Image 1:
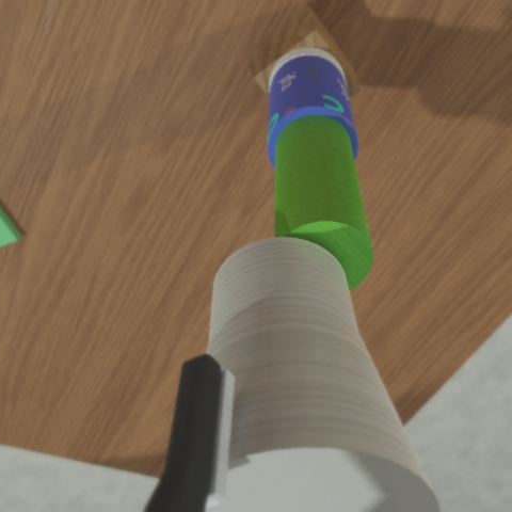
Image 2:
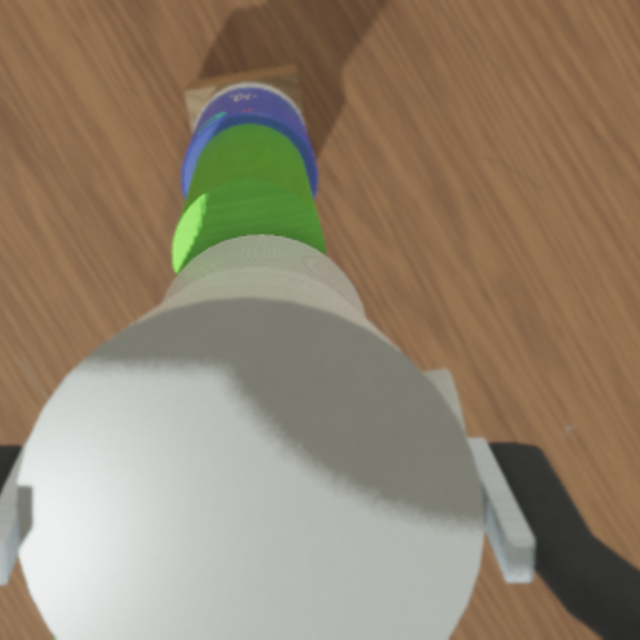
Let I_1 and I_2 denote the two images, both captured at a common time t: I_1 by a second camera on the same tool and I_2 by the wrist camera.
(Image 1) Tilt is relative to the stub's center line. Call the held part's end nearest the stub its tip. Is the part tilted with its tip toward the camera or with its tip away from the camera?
It's tilted 3° with its tip away from the camera.

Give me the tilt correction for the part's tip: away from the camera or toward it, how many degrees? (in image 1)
Toward the camera, 3°

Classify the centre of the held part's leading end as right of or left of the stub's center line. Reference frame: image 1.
left

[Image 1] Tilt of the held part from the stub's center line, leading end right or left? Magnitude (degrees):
left, 3 deg

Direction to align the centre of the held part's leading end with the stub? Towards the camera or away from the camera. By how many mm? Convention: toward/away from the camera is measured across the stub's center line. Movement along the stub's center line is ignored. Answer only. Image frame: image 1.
towards, 7.0 mm

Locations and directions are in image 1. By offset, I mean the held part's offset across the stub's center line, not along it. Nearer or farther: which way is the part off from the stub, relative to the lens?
Farther
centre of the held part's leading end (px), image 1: (280, 291)
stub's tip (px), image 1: (323, 261)
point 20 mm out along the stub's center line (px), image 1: (329, 325)
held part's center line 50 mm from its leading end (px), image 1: (294, 488)
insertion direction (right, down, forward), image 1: [-0.01, -0.64, 0.77]
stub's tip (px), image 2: (249, 254)
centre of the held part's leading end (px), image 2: (261, 337)
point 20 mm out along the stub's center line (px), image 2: (248, 298)
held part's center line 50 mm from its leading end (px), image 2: (250, 488)
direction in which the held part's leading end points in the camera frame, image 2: [0.04, -0.15, 0.99]
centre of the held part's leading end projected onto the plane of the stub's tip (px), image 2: (261, 332)
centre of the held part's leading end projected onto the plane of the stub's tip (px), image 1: (280, 285)
